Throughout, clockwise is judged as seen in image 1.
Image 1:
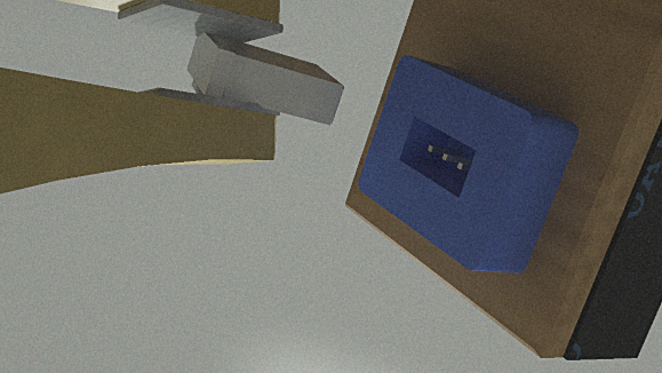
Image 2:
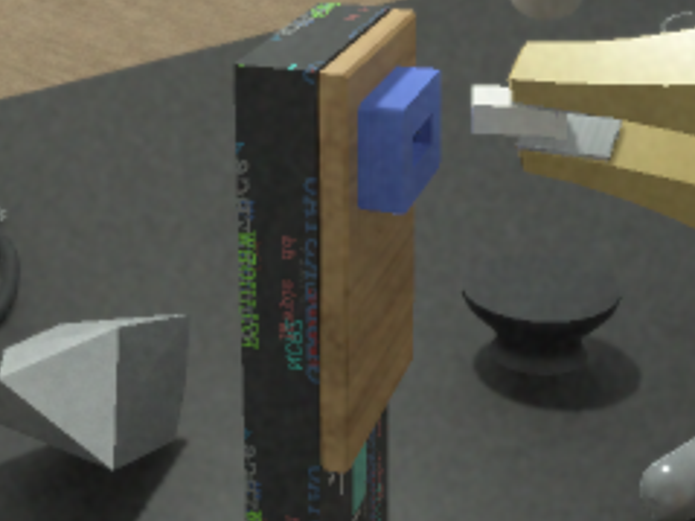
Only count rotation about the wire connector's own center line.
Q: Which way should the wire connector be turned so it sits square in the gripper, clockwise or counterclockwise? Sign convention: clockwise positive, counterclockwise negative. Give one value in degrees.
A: -24.1
